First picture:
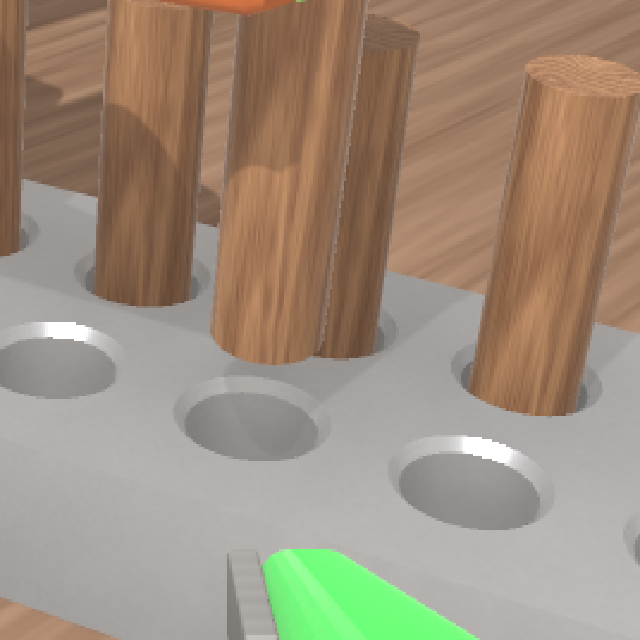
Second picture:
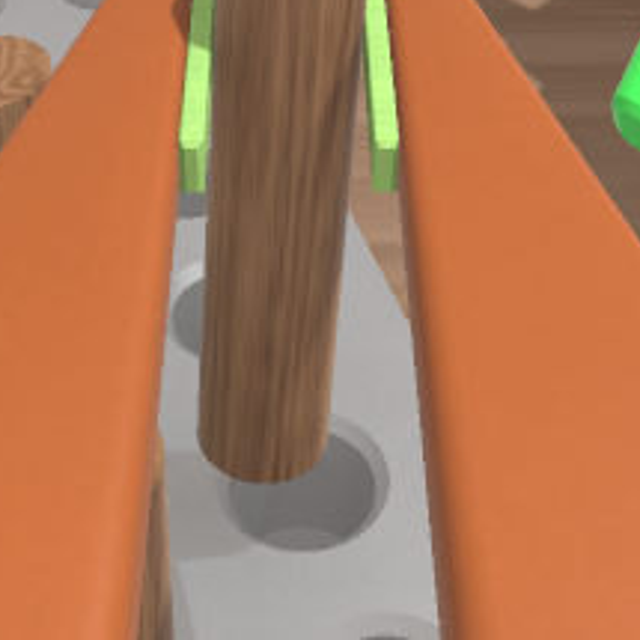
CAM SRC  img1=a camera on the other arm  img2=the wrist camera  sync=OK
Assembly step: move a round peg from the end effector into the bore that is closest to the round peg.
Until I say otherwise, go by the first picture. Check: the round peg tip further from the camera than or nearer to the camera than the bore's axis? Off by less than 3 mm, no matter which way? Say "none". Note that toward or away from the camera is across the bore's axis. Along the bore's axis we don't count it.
further
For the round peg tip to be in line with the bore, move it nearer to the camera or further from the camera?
nearer
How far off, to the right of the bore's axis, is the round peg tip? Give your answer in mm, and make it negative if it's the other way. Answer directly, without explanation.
0.5
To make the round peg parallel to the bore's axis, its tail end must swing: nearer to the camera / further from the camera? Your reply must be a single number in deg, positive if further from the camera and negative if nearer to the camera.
4
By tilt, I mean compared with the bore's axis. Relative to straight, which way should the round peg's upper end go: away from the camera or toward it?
Its upper end should go away from the camera.
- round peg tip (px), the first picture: x=266, y=332
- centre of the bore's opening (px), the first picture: x=252, y=416
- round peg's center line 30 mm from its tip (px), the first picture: x=296, y=63
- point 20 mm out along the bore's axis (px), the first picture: x=271, y=242
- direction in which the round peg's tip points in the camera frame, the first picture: [-0.04, 0.84, 0.54]
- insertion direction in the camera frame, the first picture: [-0.05, 0.88, 0.48]
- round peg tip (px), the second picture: x=262, y=432
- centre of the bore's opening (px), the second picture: x=302, y=476
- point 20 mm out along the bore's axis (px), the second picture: x=302, y=312
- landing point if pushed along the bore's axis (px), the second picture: x=263, y=494
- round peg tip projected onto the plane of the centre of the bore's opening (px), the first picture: x=259, y=397
